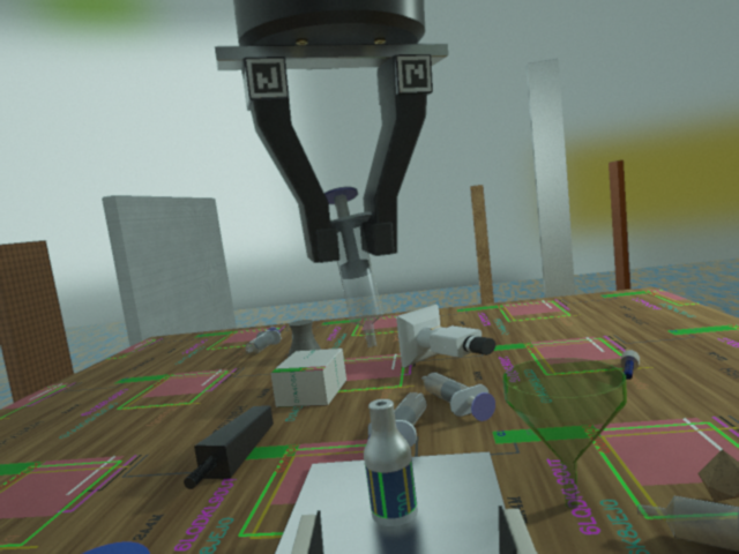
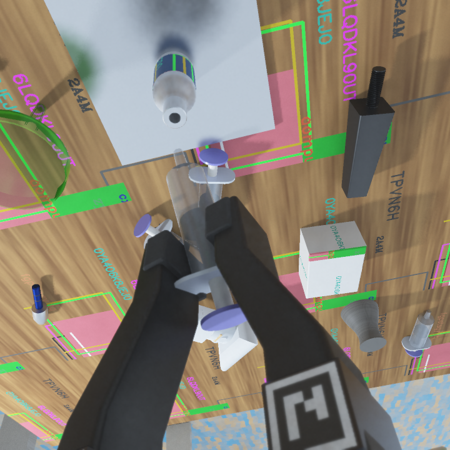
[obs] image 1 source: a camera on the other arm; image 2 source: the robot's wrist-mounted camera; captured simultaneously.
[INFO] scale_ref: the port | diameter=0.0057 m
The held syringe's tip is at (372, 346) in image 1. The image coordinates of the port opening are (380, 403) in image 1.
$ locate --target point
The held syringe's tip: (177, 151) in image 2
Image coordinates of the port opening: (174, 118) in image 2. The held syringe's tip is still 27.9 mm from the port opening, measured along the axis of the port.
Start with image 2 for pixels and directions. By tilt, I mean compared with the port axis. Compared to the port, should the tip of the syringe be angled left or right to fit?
Right.
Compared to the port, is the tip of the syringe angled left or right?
Left.
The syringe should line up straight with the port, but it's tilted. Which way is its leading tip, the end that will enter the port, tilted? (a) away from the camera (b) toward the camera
b
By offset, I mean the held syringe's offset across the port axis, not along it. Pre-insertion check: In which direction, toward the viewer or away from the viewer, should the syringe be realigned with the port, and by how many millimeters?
Toward the viewer, 1.4 mm
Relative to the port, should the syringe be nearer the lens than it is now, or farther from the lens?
Nearer
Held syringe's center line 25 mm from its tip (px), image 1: (361, 295)
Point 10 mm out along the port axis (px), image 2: (174, 128)
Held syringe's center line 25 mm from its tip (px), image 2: (191, 196)
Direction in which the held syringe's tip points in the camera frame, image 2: [-0.28, -0.82, 0.50]
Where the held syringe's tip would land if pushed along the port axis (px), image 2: (177, 120)
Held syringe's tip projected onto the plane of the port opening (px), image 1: (379, 402)
